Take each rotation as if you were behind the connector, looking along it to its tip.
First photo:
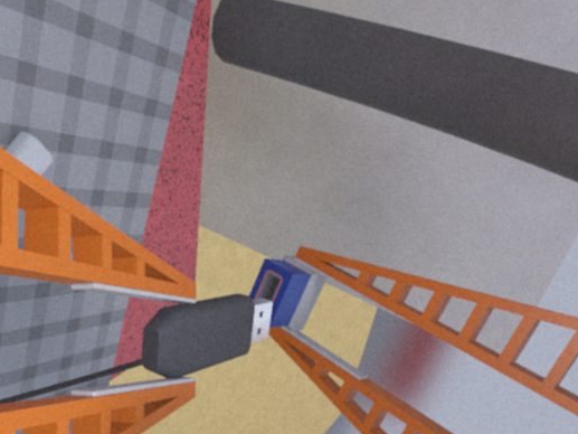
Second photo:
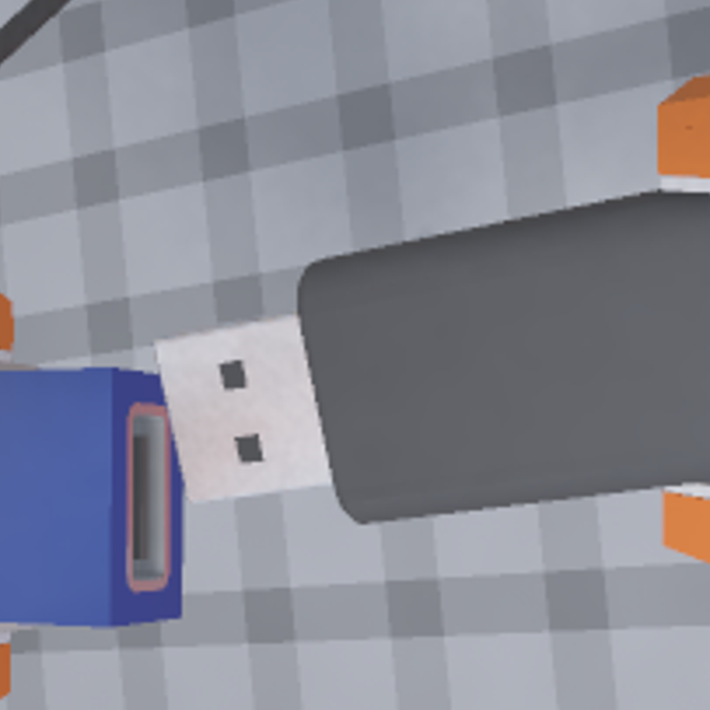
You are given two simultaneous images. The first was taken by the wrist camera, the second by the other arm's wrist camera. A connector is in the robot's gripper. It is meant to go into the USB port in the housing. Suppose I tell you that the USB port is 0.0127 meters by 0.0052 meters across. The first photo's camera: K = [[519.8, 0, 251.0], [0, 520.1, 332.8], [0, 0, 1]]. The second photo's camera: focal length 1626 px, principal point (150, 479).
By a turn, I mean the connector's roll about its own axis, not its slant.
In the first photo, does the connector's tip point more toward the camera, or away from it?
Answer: away

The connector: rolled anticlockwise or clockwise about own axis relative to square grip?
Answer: clockwise

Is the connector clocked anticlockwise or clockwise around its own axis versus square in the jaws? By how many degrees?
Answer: clockwise, 16°
